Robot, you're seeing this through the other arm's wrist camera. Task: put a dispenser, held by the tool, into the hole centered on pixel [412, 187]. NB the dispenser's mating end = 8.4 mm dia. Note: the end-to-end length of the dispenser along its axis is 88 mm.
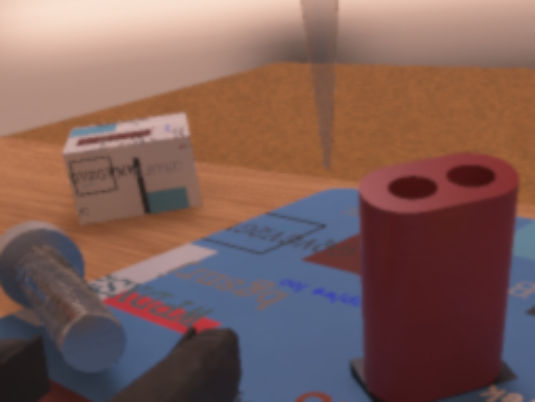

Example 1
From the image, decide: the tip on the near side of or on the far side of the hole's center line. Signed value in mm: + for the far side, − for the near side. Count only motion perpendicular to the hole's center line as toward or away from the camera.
-6.7

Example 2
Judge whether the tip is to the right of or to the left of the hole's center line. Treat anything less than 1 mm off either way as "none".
left

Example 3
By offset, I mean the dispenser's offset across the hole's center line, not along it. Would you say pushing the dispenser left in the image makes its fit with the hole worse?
Yes

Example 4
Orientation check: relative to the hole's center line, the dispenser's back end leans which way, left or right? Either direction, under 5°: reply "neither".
neither
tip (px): (328,167)
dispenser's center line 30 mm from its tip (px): (321,35)
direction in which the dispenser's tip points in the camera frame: [0.02, 0.76, 0.66]
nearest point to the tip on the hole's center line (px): (413,152)
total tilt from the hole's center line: 2°
